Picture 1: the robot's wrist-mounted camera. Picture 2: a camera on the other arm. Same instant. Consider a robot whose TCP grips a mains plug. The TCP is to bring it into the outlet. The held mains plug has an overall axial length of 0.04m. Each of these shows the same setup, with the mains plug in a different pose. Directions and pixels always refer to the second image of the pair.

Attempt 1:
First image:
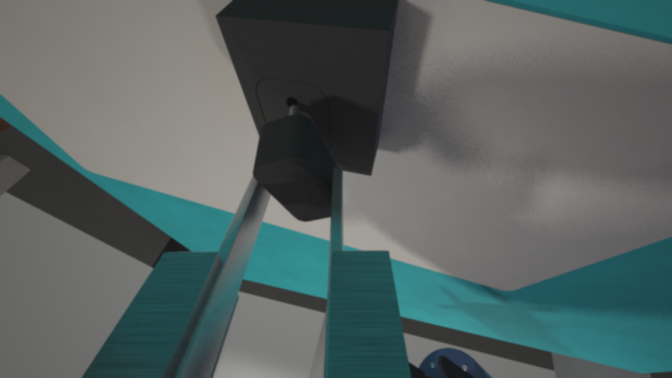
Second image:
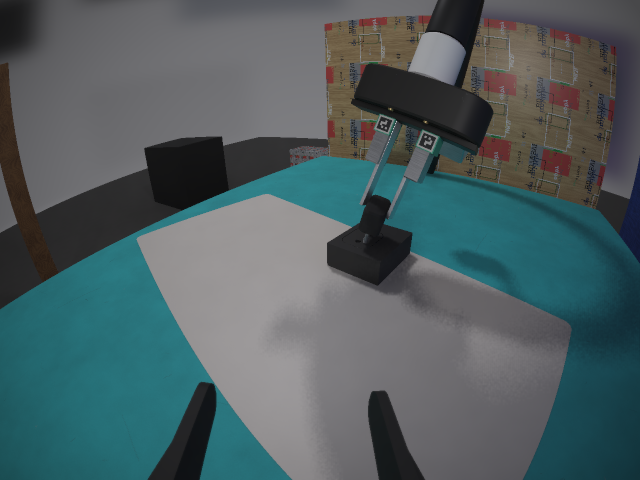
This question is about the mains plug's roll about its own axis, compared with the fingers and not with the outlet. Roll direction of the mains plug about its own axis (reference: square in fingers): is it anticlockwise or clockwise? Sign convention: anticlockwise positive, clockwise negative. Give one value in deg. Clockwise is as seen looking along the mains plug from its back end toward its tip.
18
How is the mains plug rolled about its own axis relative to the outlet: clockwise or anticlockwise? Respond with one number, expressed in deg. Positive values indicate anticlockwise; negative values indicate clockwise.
18
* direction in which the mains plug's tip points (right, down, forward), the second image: [-0.18, 0.77, 0.62]
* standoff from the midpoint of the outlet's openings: 1.6 mm

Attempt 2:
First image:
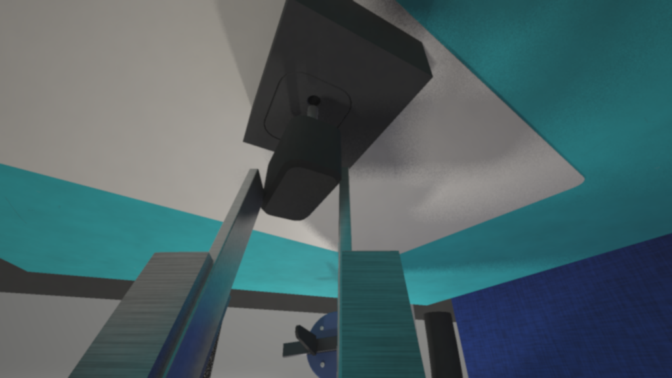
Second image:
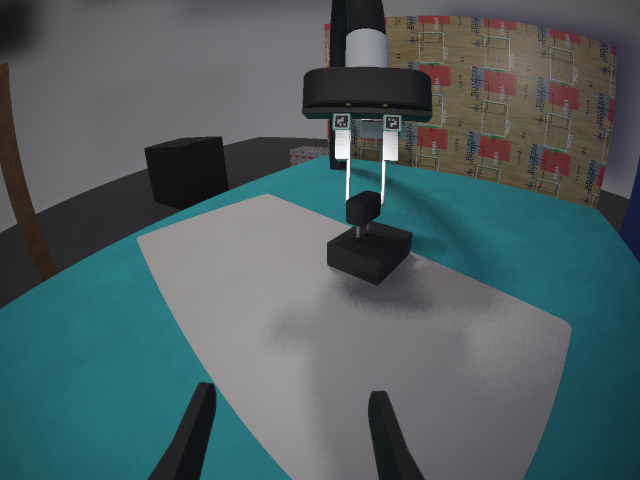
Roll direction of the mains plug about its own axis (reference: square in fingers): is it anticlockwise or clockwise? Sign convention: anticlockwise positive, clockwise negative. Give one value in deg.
-29
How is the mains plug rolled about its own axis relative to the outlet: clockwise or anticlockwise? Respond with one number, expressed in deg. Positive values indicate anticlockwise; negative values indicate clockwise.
0
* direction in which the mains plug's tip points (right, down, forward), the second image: [0.03, 0.88, 0.47]
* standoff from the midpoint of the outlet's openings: 4.7 mm

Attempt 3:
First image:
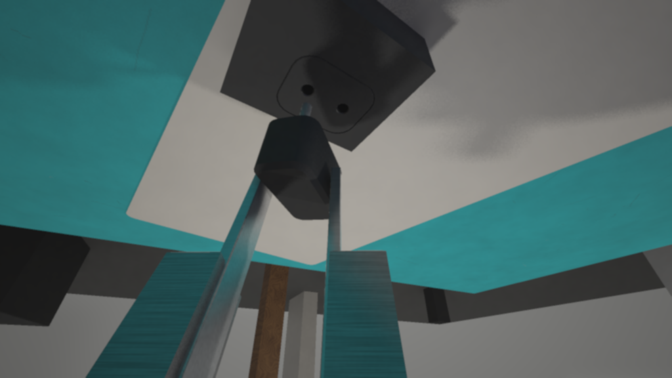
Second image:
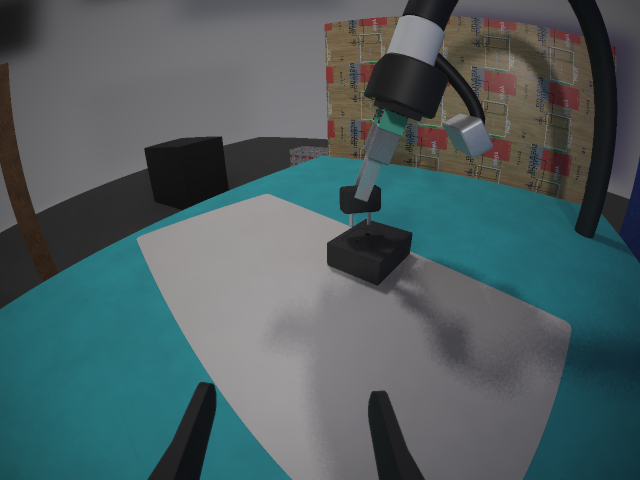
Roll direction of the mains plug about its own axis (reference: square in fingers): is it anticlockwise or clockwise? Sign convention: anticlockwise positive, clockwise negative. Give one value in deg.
14
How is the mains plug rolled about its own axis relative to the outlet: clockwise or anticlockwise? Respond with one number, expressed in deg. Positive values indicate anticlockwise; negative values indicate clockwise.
-41
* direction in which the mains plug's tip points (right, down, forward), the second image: [0.05, 0.92, 0.38]
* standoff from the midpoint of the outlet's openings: 11.3 mm

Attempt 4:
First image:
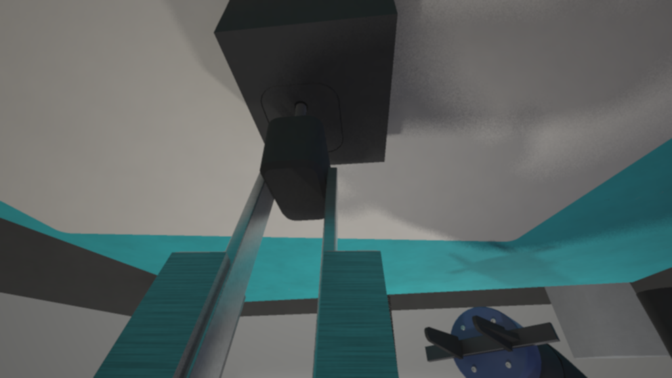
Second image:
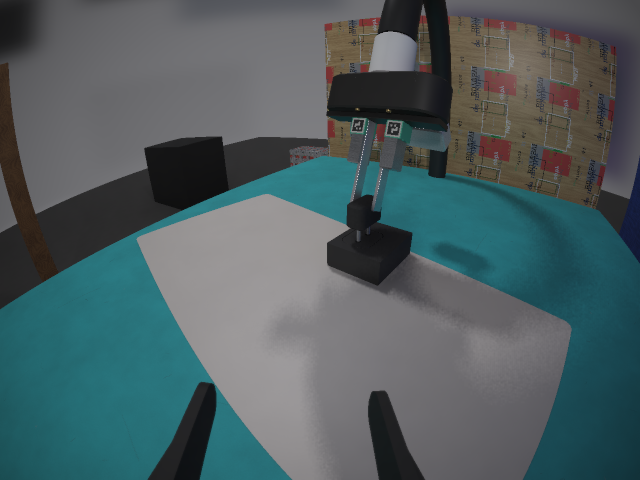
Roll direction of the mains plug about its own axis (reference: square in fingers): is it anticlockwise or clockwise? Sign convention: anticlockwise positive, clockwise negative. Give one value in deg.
3
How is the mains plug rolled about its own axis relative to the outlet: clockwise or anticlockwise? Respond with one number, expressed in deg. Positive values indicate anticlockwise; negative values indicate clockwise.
0
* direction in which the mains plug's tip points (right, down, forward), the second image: [0.02, 0.88, 0.48]
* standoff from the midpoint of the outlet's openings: 0.2 mm

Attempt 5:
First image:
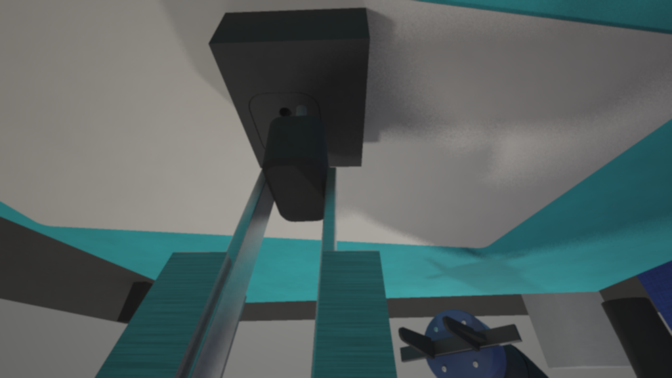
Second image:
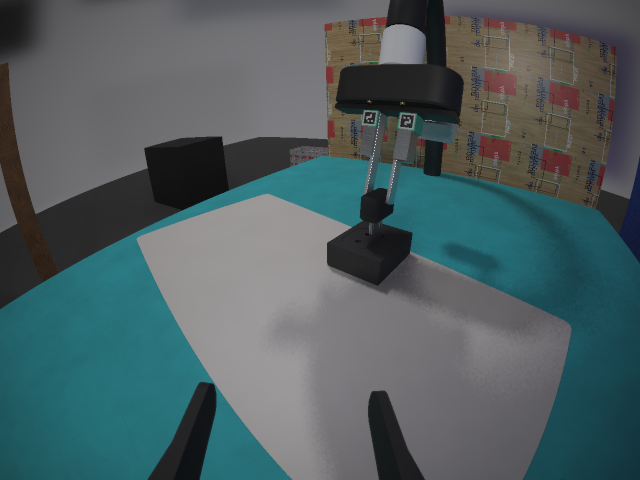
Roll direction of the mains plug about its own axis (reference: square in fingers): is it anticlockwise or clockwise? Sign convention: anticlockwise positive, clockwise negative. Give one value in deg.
0
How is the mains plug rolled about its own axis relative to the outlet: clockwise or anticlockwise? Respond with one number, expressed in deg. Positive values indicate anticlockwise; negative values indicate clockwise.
0
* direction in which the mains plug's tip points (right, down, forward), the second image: [-0.01, 0.88, 0.48]
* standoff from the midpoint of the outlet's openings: 7.6 mm

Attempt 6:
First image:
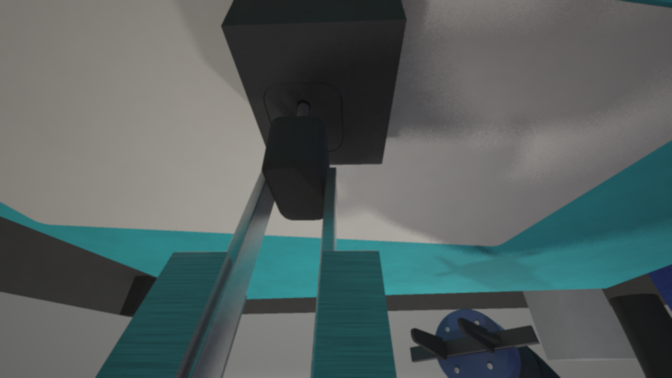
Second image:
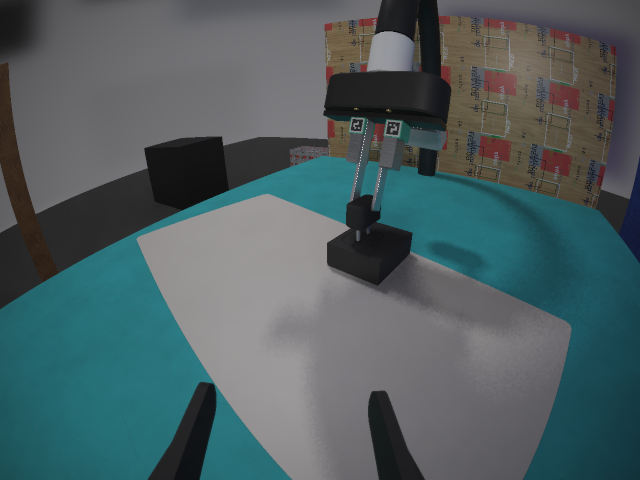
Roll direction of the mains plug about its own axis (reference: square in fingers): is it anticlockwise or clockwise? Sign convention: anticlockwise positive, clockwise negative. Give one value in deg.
0
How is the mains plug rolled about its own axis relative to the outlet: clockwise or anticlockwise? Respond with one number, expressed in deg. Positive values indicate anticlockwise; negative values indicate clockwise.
0
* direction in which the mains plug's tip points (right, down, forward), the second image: [0.03, 0.88, 0.47]
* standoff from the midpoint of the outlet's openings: 0.5 mm
